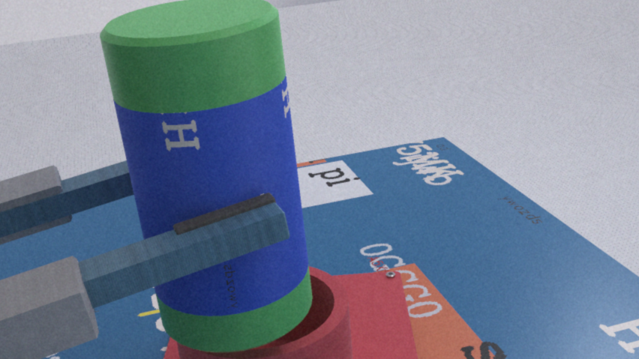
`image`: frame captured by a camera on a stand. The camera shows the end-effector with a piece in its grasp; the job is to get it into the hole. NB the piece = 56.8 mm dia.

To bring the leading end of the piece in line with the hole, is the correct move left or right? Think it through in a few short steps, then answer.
Bottom at [238, 308], hole at [261, 305]
Gap along the axis ≈ 13.0 mm
Pushed straight in, it lands at [242, 337]
Its miss has a component of 22.9 px left
Scale that way ≈ 2.54 px/mm
Offset = 22.9 / 2.54 = 9.0 mm
Final answer: right

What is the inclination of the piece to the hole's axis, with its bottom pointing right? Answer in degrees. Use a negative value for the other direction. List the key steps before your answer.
Bottom at [238, 308]
50 mm back along its center line: [218, 190]
If it were straight, that would be at [221, 187]
The difference has a component of 3.0 px left
At about 2.87 px/mm, that's 3.0 / 2.87 = 1.0 mm
Its top leans asin(1.0 / 50) = 1° that way, so its bottom points right
Final answer: 1

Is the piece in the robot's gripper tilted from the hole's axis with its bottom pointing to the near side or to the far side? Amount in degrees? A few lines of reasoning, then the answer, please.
If it were straight, the piece would be seen about 59° from end-on
It's seen about 57° from end-on
Its top leans 59 - 57 = 2° to the near side, so its bottom points to the far side
Final answer: 2° to the far side

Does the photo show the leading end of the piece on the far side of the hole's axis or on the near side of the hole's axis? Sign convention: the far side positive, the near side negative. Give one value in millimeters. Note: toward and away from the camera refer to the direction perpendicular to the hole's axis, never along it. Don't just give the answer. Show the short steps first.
Bottom at [238, 308], hole at [261, 305]
Gap along the axis ≈ 13.0 mm
Pushed straight in, it lands at [242, 337]
Its miss has a component of 28.5 px to the near side
Scale that way ≈ 1.38 px/mm
Offset = 28.5 / 1.38 = 20.7 mm
Final answer: -20.7
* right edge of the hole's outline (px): [333, 294]
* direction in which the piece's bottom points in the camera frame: [0.09, 0.91, 0.41]
